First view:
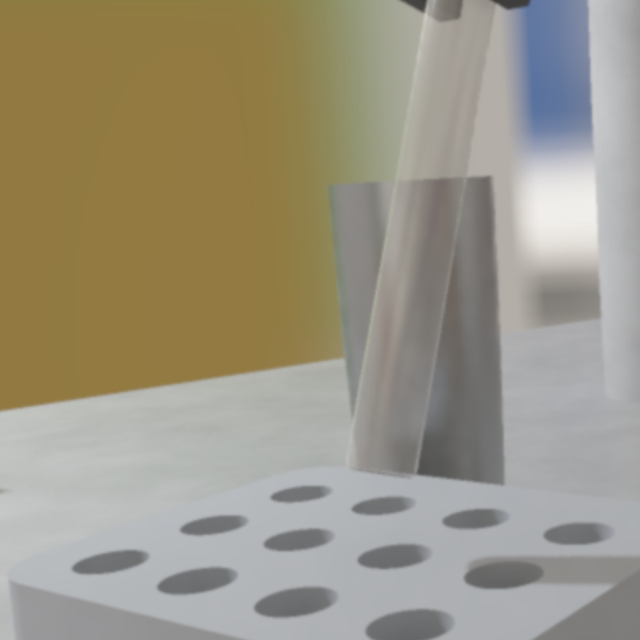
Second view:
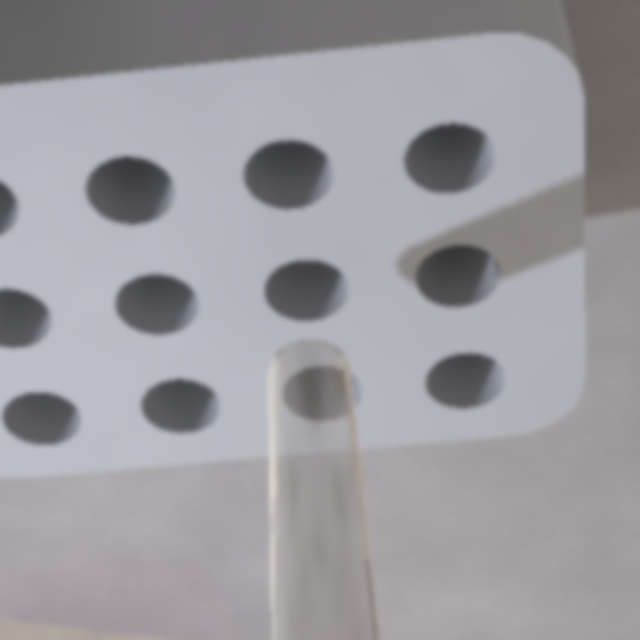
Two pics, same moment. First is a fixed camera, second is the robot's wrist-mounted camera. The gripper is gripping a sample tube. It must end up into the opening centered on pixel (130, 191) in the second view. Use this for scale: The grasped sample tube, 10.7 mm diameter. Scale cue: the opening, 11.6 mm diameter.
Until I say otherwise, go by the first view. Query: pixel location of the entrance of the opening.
(384, 505)
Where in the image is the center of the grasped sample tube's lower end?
(380, 473)
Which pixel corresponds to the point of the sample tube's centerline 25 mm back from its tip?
(408, 311)
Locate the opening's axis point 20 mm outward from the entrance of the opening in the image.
(375, 395)
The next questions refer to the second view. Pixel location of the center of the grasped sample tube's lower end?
(309, 372)
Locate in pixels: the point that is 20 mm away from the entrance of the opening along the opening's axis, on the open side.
(120, 298)
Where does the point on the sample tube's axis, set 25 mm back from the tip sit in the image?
(316, 473)
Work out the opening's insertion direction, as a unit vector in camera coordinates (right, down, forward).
[0.00, -0.64, 0.77]
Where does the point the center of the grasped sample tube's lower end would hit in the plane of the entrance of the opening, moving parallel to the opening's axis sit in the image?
(307, 300)
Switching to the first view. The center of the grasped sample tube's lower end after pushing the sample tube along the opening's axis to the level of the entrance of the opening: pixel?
(386, 559)
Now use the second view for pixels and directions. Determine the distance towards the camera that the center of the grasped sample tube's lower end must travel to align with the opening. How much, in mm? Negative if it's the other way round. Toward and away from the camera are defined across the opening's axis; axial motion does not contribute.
18.8
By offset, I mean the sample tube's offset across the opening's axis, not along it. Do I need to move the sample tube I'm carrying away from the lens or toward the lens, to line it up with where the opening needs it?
I need to move it toward the lens.
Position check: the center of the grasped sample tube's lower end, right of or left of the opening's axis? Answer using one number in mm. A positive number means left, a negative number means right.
-23.8
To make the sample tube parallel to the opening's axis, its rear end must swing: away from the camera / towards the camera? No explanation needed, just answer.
Away
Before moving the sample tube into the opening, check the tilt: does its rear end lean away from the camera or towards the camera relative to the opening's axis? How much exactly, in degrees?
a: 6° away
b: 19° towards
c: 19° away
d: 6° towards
b
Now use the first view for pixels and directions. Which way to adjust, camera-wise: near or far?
Far.
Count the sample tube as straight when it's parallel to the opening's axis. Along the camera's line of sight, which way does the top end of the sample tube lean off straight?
Away from the camera
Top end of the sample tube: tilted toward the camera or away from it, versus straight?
Away
